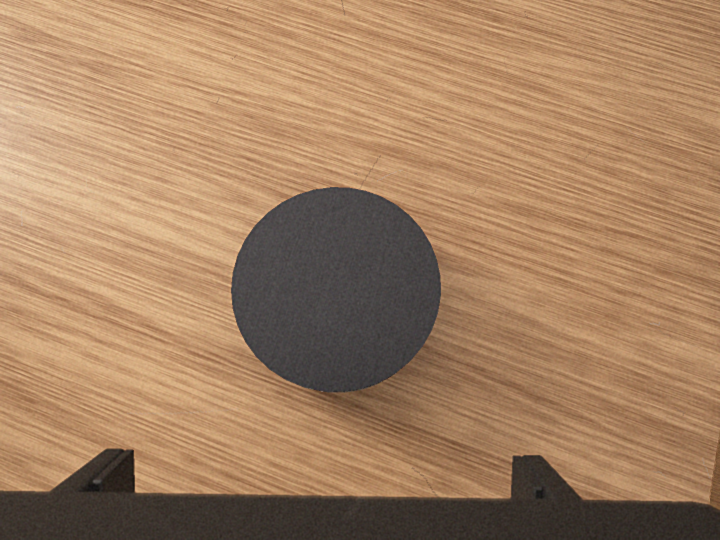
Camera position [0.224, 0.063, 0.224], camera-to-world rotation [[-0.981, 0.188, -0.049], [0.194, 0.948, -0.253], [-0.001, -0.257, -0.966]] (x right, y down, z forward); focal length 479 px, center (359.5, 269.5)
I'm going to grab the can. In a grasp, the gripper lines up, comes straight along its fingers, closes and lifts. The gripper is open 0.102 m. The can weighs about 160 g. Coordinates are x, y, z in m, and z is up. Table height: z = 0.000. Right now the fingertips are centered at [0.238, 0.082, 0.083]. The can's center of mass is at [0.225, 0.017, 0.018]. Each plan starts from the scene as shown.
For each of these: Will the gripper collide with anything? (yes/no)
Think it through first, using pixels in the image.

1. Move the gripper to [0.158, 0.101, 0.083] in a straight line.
Path of the gripper's tip: [322, 478] to [628, 493]
Height above the table: 0.083 m to 0.083 m
Nothing is in the way.
Answer: no

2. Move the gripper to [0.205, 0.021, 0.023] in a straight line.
Path of the gripper's tip: [322, 478] to [384, 290]
Height above the table: 0.083 m to 0.023 m
After 0.070 m, a finger hits the can at [242, 336].
Answer: yes

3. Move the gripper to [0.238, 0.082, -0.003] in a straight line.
Path of the gripper's tip: [322, 478] to [337, 447]
Height above the table: 0.083 m to -0.003 m
After 0.082 m, a finger hits the table at [203, 463].
Answer: yes

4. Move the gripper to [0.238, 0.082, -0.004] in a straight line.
Path of the gripper's tip: [322, 478] to [337, 447]
Height above the table: 0.083 m to -0.004 m
After 0.081 m, a finger hits the table at [203, 463].
Answer: yes
